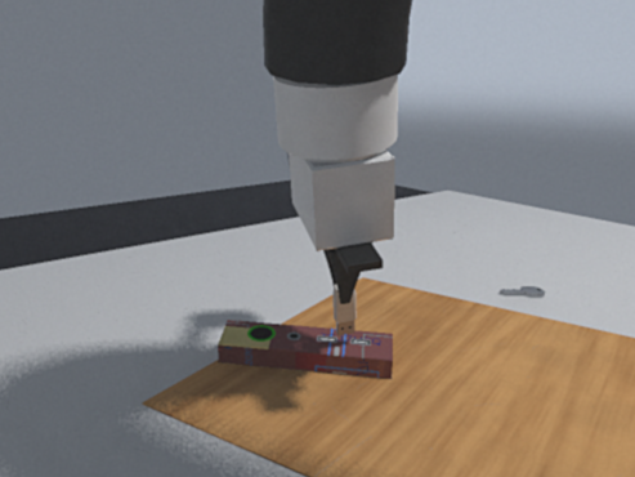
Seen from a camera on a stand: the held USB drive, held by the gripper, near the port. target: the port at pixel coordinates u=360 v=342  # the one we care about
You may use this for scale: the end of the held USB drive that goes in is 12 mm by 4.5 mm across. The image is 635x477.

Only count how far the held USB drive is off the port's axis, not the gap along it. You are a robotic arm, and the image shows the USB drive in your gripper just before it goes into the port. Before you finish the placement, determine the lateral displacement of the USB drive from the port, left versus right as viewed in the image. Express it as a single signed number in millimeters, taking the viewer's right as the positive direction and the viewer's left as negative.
-10.7 mm
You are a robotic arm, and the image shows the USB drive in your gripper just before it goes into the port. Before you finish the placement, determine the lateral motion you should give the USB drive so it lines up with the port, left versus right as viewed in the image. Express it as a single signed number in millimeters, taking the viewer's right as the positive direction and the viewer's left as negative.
+10.7 mm
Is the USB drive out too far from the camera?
No
